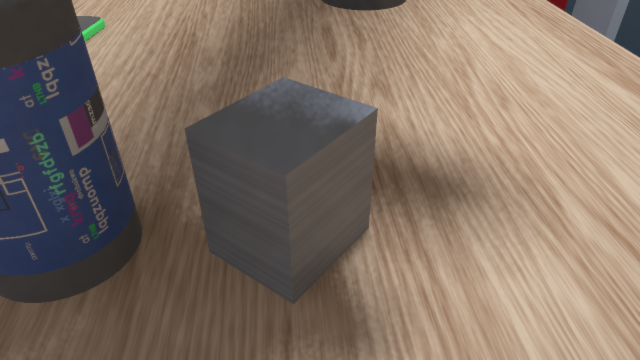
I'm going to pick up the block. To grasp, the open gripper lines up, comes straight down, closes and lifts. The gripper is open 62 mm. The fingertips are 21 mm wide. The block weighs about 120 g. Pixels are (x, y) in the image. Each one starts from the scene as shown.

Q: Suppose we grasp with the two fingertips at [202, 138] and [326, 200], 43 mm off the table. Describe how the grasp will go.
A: It's held firmly, and lifts cleanly.

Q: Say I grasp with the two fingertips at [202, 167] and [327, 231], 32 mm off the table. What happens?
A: It's held firmly, and lifts cleanly.

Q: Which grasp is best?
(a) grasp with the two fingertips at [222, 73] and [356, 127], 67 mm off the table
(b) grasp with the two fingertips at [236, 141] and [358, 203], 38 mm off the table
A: (b)

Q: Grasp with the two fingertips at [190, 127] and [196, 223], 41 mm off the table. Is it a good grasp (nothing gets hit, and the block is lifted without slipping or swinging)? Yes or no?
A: No

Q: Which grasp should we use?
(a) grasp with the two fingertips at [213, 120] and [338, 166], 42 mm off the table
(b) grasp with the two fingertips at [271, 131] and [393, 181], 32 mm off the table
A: (b)

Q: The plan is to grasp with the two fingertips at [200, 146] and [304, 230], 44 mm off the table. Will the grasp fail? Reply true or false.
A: false

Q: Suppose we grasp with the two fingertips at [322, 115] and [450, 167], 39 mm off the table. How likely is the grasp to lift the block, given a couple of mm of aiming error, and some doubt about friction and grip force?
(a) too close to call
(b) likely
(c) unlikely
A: c

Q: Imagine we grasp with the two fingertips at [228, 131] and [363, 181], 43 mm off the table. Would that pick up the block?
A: Yes.
